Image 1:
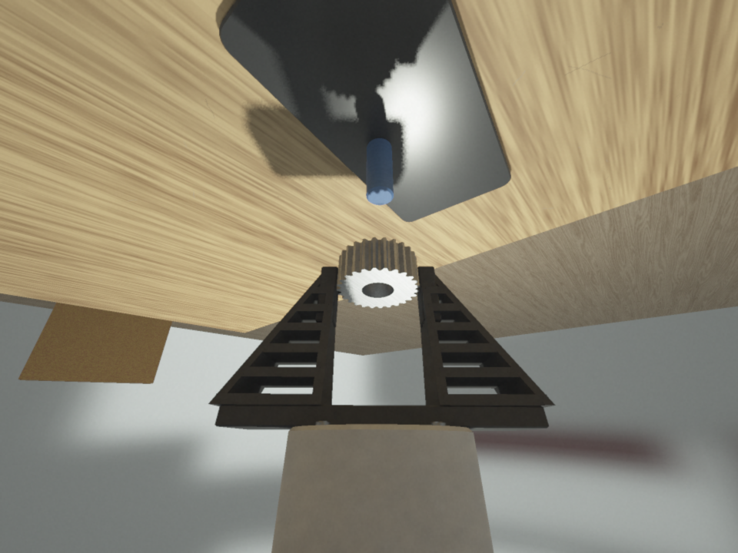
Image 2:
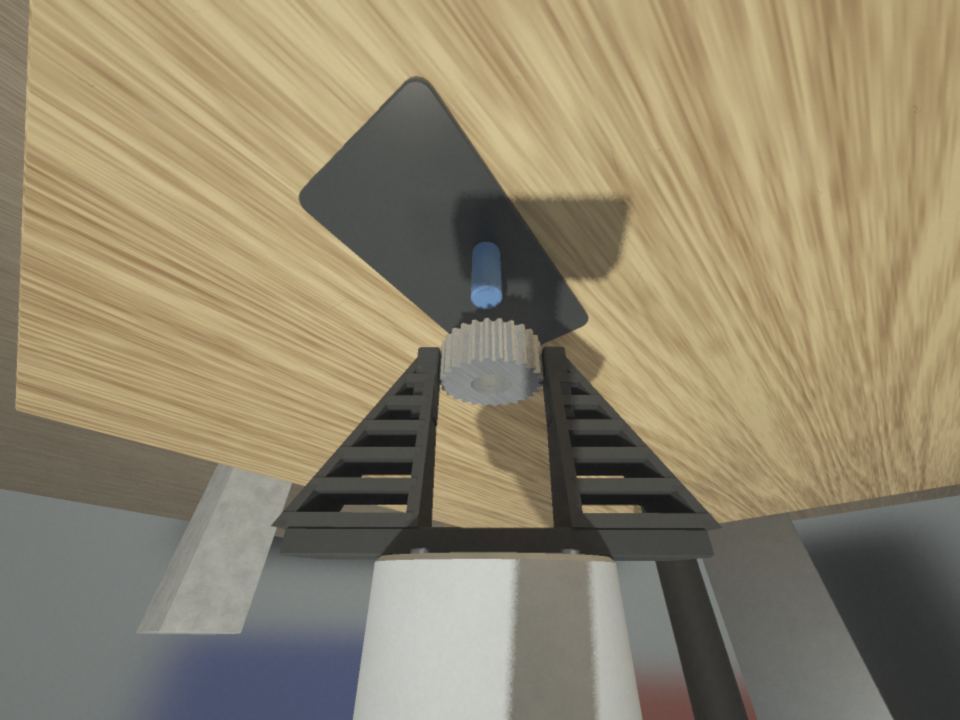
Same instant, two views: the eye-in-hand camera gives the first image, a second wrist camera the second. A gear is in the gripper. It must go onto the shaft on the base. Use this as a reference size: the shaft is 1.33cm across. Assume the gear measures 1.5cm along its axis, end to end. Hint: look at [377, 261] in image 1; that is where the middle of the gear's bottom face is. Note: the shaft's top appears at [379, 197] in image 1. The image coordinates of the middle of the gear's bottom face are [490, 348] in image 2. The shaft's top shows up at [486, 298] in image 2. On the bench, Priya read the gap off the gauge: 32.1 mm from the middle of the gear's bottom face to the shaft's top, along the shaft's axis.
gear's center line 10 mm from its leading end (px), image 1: [377, 281]
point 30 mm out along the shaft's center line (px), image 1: [380, 252]
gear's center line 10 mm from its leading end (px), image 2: [491, 372]
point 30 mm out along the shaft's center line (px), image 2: [487, 352]
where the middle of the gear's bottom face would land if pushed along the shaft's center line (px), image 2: [489, 289]
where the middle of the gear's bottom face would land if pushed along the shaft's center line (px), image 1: [376, 204]
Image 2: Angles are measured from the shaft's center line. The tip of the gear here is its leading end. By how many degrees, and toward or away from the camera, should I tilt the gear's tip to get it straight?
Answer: 7 degrees, away from the camera.
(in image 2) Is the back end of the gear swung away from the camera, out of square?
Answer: Yes
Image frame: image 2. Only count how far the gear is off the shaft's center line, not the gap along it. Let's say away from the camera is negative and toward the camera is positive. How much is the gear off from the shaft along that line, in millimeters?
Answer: +5 mm
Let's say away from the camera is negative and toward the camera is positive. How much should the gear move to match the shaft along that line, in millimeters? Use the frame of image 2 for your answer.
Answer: -5 mm
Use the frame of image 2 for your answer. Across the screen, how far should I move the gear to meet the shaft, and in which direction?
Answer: 1 mm to the left
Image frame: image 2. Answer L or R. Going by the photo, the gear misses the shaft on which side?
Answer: R
